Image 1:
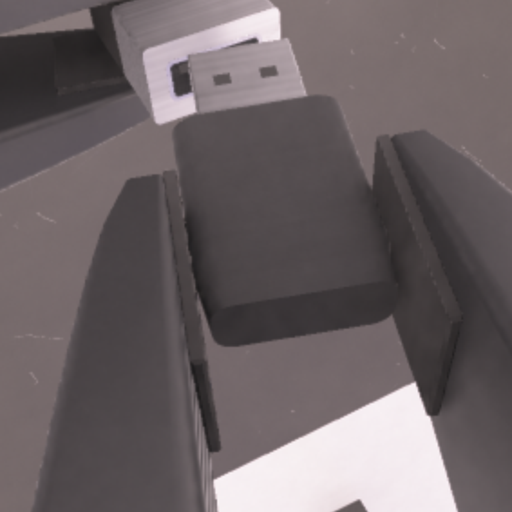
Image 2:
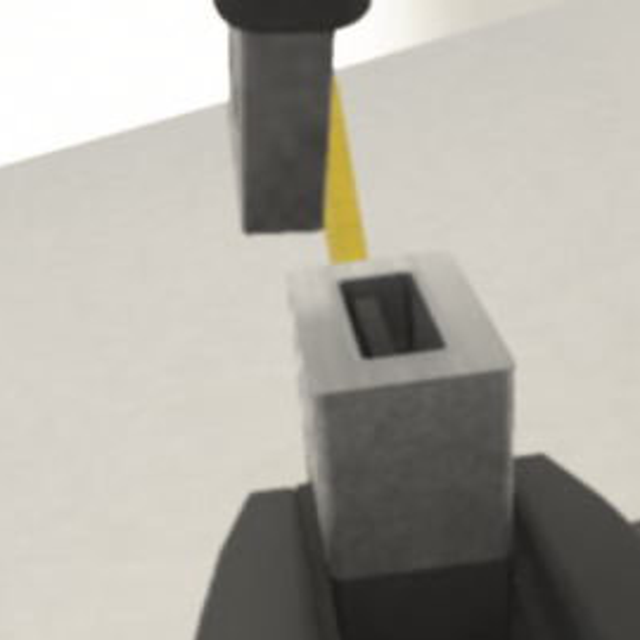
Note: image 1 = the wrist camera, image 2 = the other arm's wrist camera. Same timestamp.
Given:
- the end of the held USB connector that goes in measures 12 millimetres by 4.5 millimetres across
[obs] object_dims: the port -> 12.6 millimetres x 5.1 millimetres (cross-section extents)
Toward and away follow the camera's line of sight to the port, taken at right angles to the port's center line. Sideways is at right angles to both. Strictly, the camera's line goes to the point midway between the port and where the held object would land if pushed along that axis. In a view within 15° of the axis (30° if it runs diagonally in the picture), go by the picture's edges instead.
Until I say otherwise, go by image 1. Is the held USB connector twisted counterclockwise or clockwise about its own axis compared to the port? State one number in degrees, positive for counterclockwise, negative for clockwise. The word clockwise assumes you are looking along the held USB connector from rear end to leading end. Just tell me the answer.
0
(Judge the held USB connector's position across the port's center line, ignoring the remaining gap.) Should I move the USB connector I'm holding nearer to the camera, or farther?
I should move it farther.
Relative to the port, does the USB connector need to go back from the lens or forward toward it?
Back from the lens, 6 mm.
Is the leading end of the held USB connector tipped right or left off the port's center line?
right
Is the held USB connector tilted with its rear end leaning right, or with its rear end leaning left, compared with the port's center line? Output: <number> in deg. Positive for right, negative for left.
-17
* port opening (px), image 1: (216, 67)
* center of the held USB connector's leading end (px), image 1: (238, 60)
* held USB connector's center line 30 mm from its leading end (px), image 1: (288, 254)
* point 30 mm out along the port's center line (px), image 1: (326, 198)
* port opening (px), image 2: (388, 313)
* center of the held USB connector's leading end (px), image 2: (273, 175)
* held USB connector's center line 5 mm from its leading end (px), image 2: (274, 90)
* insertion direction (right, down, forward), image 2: [0.12, 0.80, 0.59]
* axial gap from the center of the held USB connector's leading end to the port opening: 0.9 cm
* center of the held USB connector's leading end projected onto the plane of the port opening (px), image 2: (290, 329)
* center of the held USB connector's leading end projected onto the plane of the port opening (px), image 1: (208, 26)
